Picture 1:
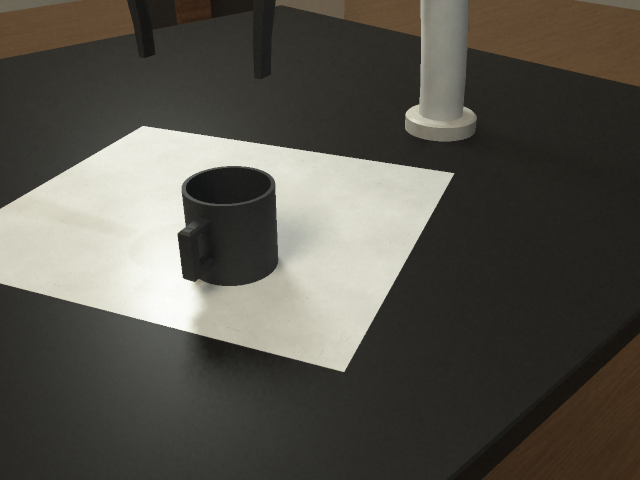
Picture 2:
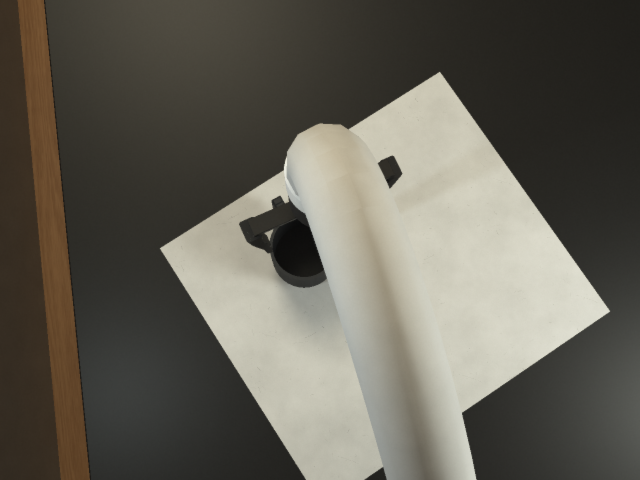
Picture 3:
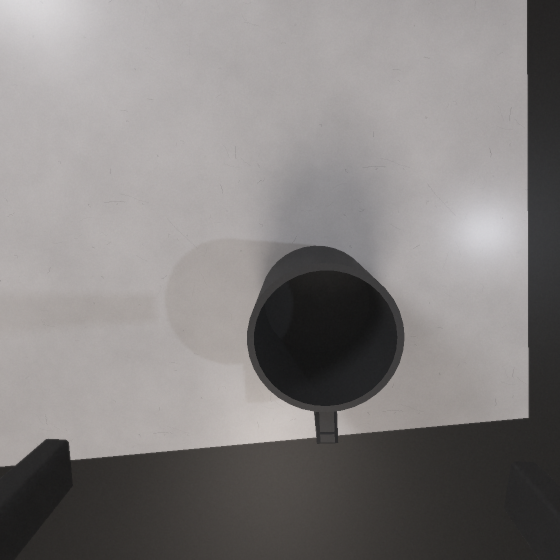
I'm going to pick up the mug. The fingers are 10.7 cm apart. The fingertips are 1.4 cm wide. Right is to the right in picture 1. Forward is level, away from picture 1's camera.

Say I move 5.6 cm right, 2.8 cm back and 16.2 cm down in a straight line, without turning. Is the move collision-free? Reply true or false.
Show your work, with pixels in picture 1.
Path of the gripper's tip: (202, 65) to (280, 262)
Height above the table: 17.3 cm to 1.1 cm
After 10.5 cm, a finger hits the mug at (197, 174).
Answer: false
